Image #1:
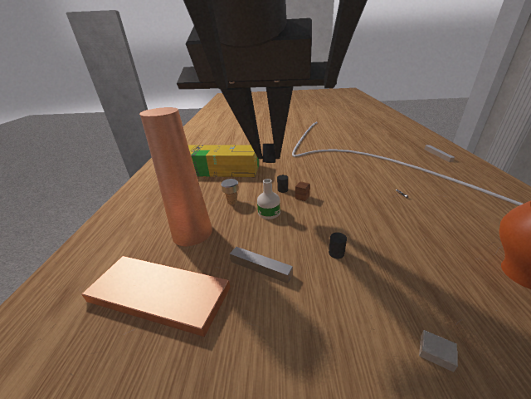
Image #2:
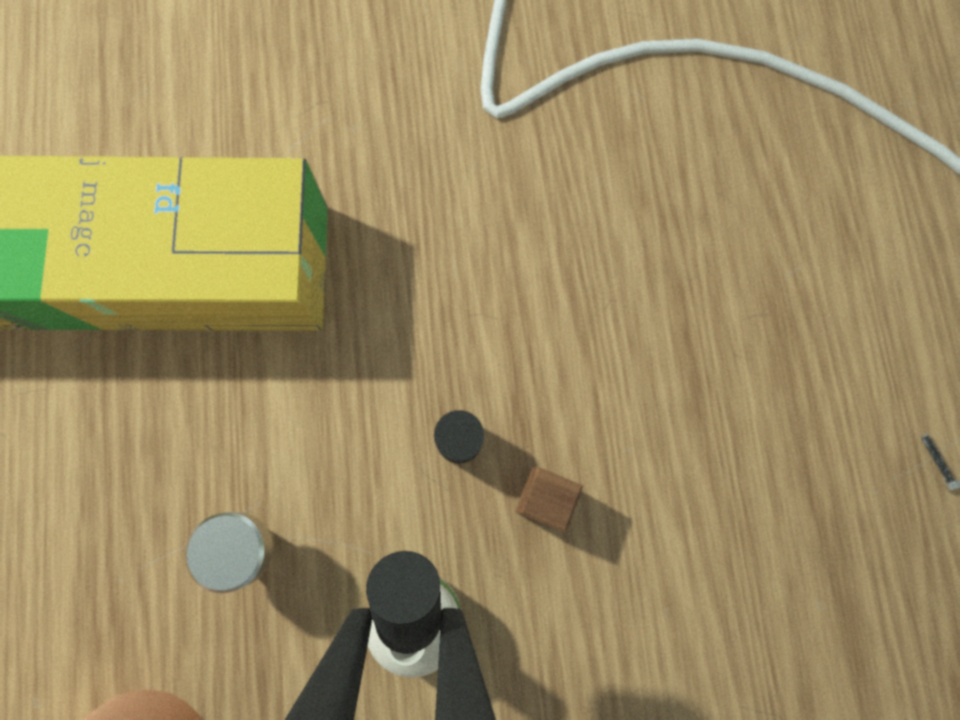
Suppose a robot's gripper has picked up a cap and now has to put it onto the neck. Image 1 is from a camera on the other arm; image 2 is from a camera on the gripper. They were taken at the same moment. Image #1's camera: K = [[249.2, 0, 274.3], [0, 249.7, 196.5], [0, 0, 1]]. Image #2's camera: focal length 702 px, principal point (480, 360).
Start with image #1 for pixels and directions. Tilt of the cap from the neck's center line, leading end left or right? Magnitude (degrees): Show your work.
Leading end at (269, 162)
20 mm back along its center line: (269, 144)
If it were straight, that would be at (268, 145)
The difference has a component of 1.3 px right
At about 0.91 px/mm, that's 1.3 / 0.91 = 1.4 mm
Its rear end leans asin(1.4 / 20) = 4° that way, so its leading end points left
Final answer: left, 4°
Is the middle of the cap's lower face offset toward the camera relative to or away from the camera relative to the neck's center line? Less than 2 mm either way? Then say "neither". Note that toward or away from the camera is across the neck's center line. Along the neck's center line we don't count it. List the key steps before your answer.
Leading end at (269, 162), neck at (267, 180)
Gap along the axis ≈ 18.5 mm
Pushed straight on, it lands at (269, 177)
Its miss has a component of 3.6 px away from the camera
Scale that way ≈ 0.41 px/mm
Offset = 3.6 / 0.41 = 8.8 mm
Final answer: away
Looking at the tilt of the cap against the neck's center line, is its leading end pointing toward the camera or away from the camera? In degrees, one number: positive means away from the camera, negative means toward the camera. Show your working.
If it were straight, the cap would be seen about 66° from end-on
It's seen about 93° from end-on
Its rear end leans 93 - 66 = 27° away from the camera, so its leading end points toward the camera
Final answer: -27
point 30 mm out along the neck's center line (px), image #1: (265, 156)
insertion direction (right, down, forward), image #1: [0.04, 0.85, 0.53]
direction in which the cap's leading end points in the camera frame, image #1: [-0.02, 1.00, 0.08]
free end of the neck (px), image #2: (405, 645)
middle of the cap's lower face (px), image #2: (408, 619)
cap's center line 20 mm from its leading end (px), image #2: (403, 586)
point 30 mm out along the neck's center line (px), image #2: (394, 674)
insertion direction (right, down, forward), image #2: [-0.03, 0.19, 0.98]
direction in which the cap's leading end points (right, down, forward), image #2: [-0.03, 0.63, 0.78]
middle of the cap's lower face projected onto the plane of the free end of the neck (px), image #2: (413, 606)
